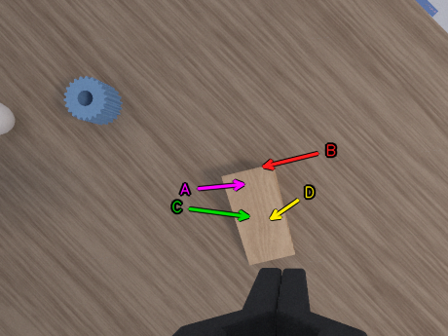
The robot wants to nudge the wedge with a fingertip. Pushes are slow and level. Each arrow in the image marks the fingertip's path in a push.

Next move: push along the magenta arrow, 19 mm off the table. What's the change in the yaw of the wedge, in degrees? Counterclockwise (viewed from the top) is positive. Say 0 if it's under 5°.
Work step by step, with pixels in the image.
The push goes from (198, 188) to (242, 184).
In the image, it goes mostly right.
The center of mass is at (257, 204).
The push's line passes above the center of mass.
Pushing right, above the center of mass, turns it clockwise.
Answer: -22
